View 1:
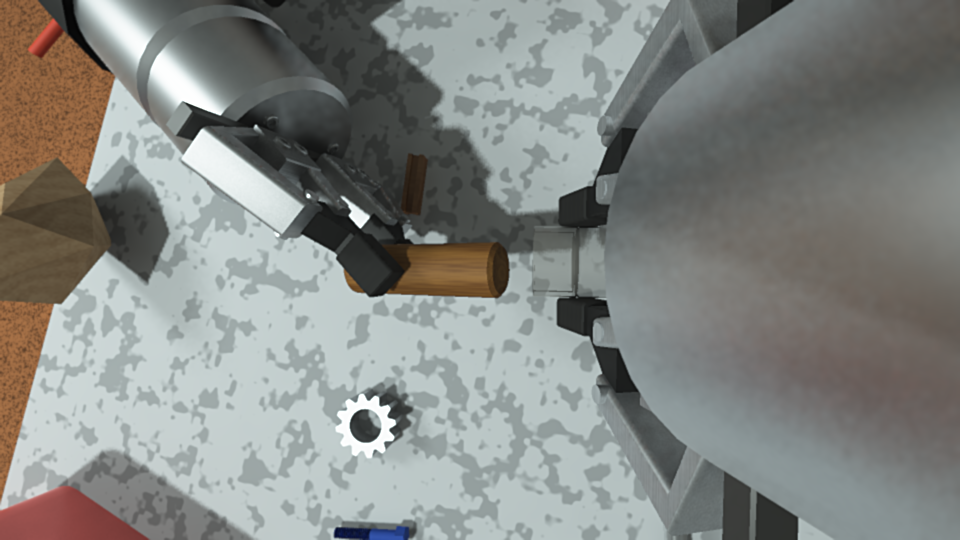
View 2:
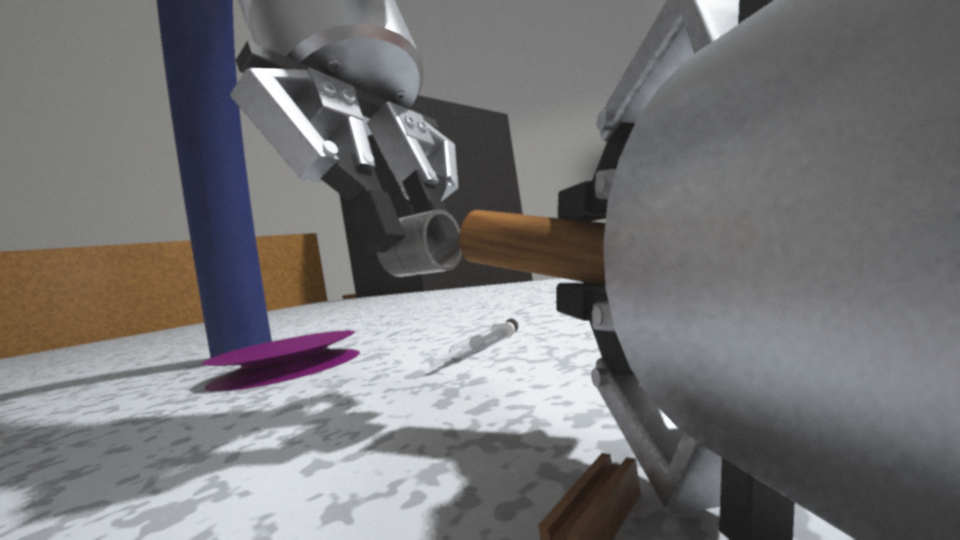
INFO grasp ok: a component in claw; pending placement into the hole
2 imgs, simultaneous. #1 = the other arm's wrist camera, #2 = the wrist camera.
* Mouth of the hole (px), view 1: x=533, y=261
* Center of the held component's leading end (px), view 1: x=501, y=270
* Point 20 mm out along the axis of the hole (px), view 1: x=472, y=260
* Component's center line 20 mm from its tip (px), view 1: x=447, y=269
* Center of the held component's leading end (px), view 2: x=472, y=235
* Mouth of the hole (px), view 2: x=444, y=240
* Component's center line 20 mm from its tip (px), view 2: x=522, y=242
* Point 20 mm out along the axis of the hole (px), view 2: x=490, y=231
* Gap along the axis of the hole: 10 mm
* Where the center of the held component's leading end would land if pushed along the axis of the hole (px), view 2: x=449, y=239
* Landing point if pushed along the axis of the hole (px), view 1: x=533, y=270

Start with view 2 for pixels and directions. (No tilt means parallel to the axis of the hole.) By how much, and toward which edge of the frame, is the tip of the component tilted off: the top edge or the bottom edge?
15° toward the top edge

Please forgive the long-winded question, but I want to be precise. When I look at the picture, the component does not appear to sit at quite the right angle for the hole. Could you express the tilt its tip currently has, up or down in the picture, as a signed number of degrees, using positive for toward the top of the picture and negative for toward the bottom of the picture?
+15°

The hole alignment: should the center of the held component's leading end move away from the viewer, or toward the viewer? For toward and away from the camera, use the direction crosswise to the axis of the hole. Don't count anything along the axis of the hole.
Toward

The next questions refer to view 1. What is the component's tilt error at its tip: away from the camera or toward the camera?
The tip is off by 15° toward the camera.

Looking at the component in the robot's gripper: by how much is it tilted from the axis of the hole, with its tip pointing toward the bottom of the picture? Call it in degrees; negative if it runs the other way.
-1
